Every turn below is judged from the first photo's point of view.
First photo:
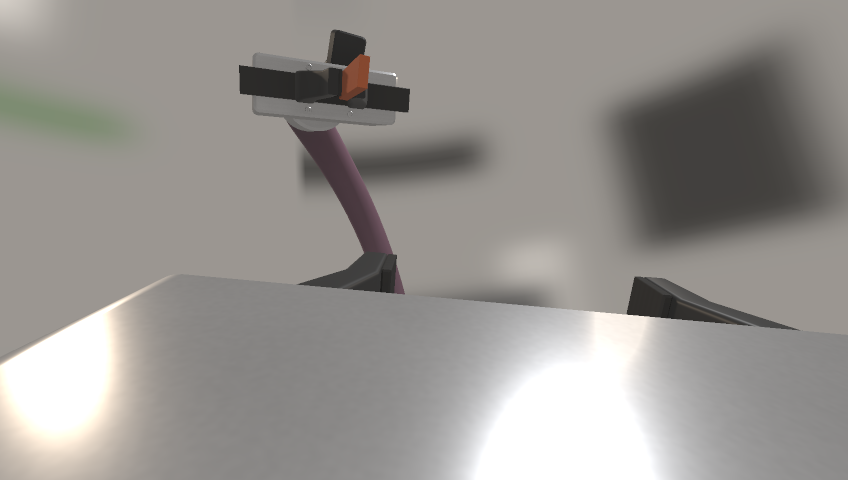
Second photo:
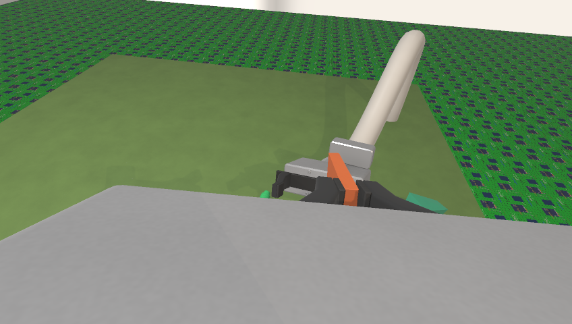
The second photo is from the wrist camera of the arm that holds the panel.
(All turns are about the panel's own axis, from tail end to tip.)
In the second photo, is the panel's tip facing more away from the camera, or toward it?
away
